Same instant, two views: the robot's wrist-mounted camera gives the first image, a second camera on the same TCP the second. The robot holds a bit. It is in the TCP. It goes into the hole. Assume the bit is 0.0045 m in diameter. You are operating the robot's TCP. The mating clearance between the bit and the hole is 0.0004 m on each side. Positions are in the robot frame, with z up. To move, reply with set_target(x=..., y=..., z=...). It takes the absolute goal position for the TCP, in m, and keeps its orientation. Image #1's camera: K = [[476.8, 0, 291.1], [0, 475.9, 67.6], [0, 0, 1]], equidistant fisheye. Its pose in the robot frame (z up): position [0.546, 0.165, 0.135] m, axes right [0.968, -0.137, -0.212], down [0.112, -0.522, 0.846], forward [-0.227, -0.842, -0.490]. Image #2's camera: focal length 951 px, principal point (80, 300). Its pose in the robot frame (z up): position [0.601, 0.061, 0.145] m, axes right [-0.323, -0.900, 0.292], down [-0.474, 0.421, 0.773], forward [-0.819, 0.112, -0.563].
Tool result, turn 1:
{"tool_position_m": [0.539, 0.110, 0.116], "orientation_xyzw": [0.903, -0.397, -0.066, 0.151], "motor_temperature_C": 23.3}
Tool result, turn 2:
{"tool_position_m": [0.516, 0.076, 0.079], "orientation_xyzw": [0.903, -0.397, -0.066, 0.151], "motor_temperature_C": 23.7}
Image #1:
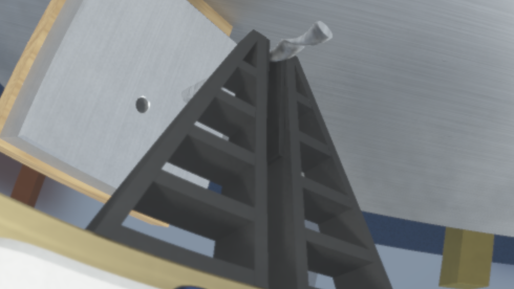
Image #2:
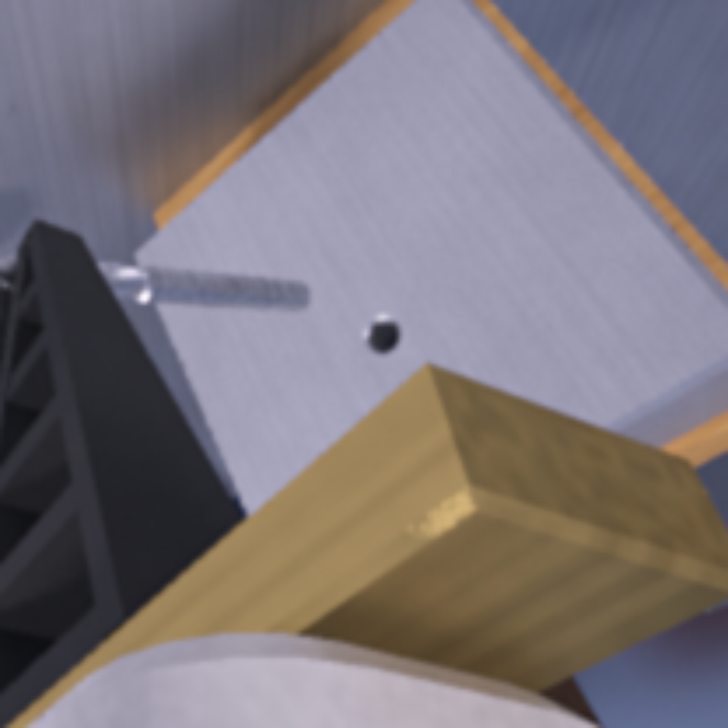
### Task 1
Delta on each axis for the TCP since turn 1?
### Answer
[-0.023, -0.034, -0.037]

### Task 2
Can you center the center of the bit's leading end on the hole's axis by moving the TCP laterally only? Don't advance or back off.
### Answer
set_target(x=0.516, y=0.076, z=0.080)

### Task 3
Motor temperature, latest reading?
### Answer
23.7 C

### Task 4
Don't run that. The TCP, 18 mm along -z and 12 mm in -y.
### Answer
set_target(x=0.516, y=0.064, z=0.061)
